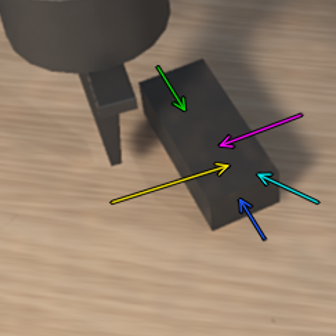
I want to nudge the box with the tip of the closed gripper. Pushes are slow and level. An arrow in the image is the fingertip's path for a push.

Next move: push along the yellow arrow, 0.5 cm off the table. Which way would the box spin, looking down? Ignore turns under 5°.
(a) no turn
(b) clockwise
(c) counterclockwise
c
